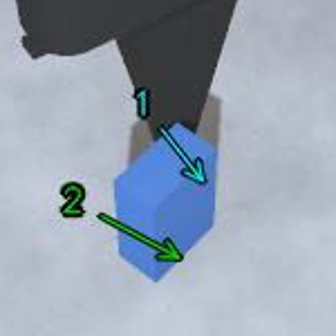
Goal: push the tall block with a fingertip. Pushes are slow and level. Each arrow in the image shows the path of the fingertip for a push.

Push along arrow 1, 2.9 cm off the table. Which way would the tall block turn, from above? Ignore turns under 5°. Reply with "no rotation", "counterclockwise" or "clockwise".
clockwise

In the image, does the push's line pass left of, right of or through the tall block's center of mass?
Right of it

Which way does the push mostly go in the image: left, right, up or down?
down

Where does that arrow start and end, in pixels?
From [161, 128] to [202, 180]
